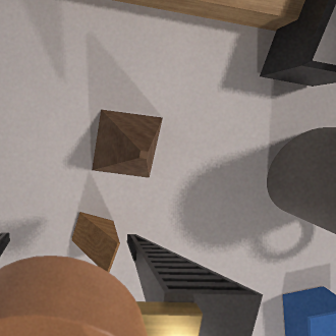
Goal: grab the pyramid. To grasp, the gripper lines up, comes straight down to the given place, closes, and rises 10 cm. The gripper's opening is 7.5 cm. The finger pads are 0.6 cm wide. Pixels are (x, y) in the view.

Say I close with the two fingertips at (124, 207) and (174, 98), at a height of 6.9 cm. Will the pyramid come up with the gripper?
No
